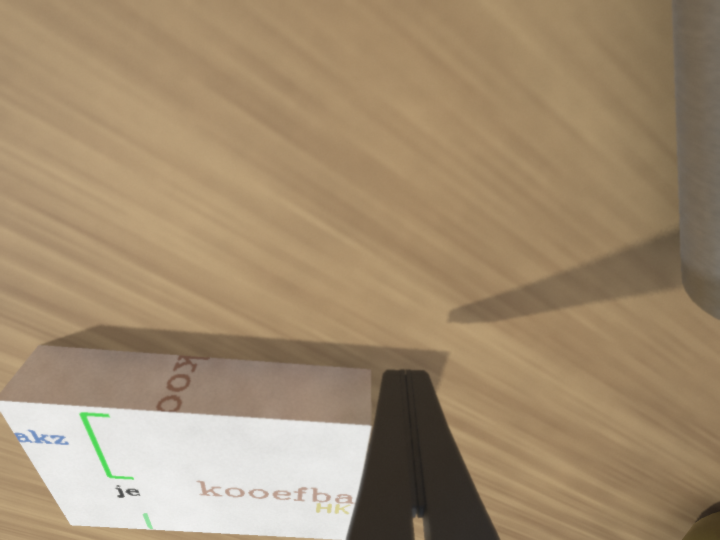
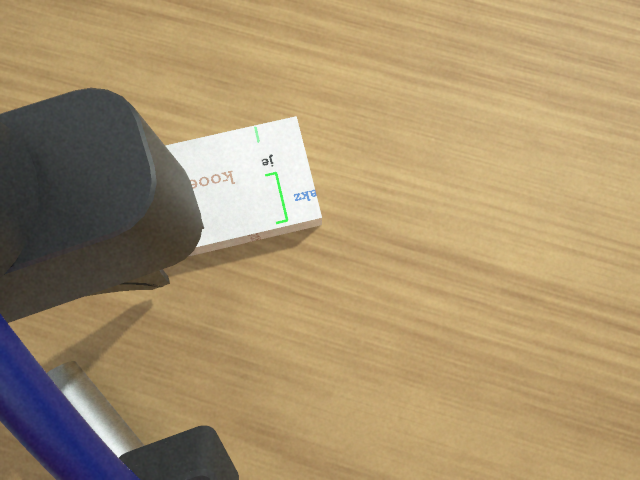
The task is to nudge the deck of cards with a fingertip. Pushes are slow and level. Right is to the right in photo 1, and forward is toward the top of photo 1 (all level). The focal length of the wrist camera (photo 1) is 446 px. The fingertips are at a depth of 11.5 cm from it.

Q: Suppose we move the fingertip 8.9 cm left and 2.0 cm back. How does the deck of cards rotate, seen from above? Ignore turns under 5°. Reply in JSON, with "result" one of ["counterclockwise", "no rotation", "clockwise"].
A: {"result": "counterclockwise"}

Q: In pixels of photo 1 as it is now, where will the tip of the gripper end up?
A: (87, 419)

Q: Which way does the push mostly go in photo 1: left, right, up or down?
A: left

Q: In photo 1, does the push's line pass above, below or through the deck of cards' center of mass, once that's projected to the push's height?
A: Above it

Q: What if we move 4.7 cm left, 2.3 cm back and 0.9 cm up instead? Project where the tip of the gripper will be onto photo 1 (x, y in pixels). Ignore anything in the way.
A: (226, 456)

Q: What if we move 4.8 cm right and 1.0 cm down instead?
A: (575, 347)
